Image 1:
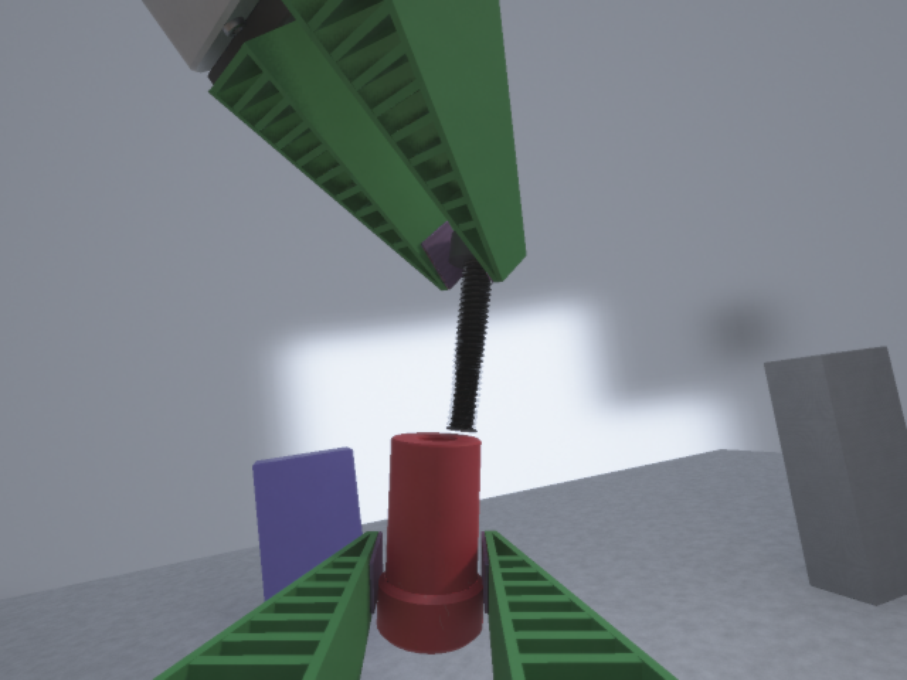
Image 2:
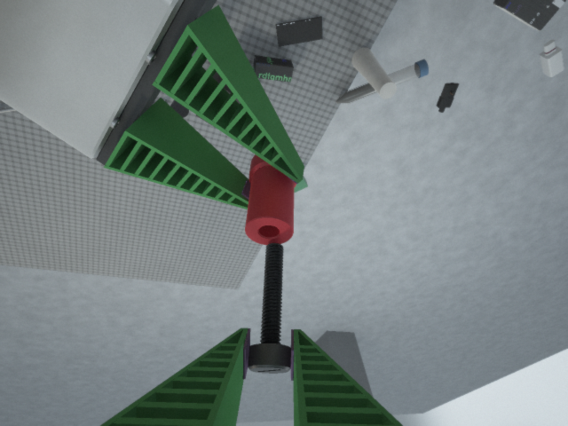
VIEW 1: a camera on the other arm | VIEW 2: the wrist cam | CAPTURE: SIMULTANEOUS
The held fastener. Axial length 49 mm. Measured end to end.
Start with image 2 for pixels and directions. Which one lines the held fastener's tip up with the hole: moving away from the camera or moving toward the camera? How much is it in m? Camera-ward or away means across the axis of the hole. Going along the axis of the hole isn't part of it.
0.009 m toward

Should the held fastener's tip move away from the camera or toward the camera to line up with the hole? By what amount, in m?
0.009 m toward

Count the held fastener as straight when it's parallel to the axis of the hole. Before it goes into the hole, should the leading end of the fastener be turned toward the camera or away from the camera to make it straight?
away

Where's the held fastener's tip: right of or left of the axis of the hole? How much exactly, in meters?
0.003 m right
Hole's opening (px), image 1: [436, 437]
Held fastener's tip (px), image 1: [461, 431]
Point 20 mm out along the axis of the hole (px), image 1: [439, 349]
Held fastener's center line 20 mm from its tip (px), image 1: [469, 348]
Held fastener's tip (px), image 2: [274, 246]
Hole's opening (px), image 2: [269, 232]
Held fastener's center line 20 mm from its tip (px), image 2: [272, 291]
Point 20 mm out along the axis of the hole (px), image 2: [265, 275]
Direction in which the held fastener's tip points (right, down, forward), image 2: [0.02, -0.83, 0.56]
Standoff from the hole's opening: 0.001 m
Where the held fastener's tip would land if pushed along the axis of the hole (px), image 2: [274, 245]
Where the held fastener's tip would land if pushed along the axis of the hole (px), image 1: [461, 434]

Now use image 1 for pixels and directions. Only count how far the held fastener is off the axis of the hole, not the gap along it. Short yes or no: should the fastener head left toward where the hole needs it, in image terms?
Yes
